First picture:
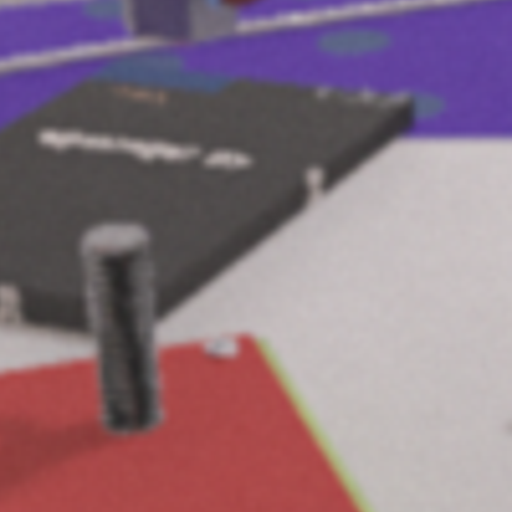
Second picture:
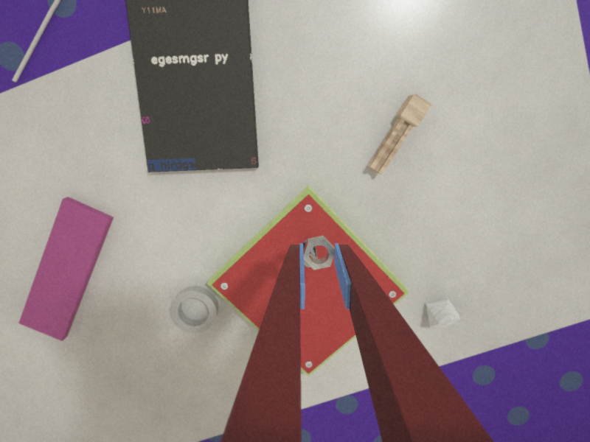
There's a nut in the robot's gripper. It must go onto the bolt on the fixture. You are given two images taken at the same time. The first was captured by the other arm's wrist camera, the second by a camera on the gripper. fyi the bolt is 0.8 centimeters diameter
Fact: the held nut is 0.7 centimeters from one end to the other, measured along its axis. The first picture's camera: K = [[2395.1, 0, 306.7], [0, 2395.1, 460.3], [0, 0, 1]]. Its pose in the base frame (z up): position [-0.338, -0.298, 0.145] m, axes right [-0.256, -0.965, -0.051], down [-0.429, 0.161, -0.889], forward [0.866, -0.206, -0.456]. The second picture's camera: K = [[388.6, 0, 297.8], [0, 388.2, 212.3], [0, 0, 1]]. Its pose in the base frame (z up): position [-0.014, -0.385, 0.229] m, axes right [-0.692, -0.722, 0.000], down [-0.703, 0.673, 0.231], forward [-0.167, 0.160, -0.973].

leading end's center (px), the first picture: [180, 27]
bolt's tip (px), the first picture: [114, 235]
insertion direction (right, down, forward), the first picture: [0.05, 0.89, 0.46]
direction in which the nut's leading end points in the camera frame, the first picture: [0.02, 0.89, 0.45]
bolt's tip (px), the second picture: [310, 261]
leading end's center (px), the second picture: [318, 250]
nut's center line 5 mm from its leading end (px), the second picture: [318, 253]
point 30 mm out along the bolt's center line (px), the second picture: [312, 284]
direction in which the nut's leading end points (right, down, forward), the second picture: [-0.02, -0.21, 0.98]
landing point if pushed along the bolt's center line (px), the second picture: [316, 235]
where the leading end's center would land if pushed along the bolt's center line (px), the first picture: [193, 200]
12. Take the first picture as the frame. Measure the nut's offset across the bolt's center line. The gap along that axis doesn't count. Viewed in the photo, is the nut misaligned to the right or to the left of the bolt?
Right
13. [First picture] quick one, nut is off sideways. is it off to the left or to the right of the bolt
to the right
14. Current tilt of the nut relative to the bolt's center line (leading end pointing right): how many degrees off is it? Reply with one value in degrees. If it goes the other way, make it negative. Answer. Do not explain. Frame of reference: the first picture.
-2
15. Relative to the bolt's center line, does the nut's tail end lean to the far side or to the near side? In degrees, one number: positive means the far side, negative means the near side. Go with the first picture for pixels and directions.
1
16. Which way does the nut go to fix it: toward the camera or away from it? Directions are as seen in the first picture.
Toward the camera, 9.7 mm.
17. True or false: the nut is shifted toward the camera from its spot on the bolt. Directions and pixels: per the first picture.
False
